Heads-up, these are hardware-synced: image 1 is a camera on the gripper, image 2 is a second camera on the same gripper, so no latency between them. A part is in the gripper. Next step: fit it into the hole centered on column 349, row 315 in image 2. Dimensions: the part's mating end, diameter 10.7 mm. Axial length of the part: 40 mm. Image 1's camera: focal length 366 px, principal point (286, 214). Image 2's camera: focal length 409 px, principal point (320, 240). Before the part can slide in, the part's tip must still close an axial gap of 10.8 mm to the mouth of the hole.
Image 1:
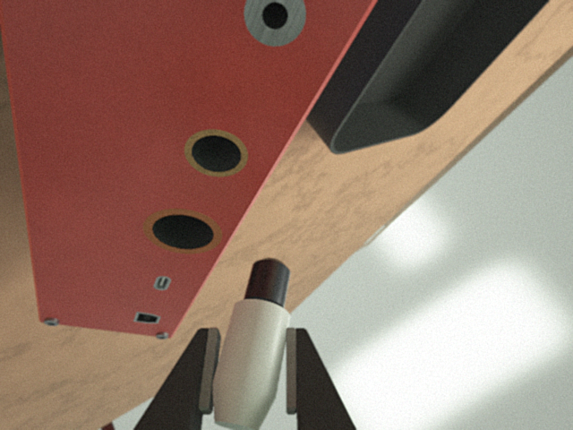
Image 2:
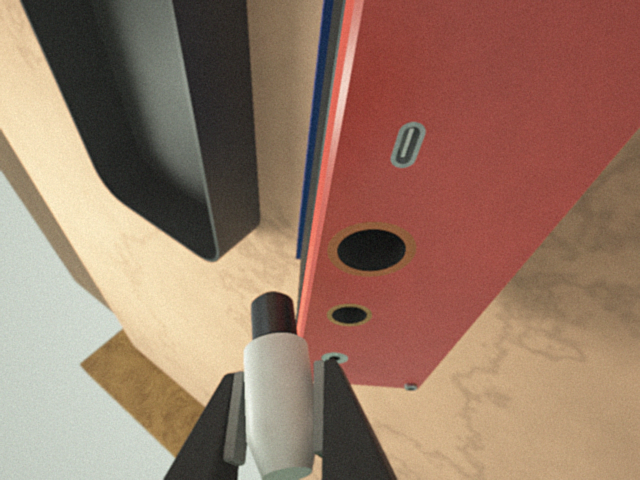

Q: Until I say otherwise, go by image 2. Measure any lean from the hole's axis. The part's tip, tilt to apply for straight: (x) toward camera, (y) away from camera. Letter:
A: x

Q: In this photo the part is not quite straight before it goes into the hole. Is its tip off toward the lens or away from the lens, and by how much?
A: Away from the lens, 4°

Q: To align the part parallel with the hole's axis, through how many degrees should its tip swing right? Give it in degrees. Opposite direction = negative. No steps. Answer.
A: +11

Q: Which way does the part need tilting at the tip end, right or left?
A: Right

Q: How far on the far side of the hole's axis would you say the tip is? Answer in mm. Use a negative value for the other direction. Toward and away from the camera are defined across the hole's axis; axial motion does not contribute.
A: -25.2

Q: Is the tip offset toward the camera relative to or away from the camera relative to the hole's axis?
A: toward

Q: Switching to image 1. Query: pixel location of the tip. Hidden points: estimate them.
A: (272, 265)

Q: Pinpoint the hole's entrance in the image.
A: (216, 154)

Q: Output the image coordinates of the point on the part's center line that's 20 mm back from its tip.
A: (256, 335)

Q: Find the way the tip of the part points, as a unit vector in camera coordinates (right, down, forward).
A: [0.17, -0.77, 0.61]

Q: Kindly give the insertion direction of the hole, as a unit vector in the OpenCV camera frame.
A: [-0.03, -0.78, 0.62]

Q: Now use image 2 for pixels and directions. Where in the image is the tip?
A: (271, 300)

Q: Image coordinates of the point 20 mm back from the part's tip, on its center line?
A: (278, 374)

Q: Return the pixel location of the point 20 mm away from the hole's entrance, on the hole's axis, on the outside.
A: (350, 377)

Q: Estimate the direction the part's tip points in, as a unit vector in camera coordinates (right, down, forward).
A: [-0.15, -0.72, 0.68]

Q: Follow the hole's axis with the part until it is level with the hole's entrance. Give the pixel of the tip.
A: (276, 265)

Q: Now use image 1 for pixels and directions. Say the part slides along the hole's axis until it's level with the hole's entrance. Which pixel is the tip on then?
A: (272, 233)
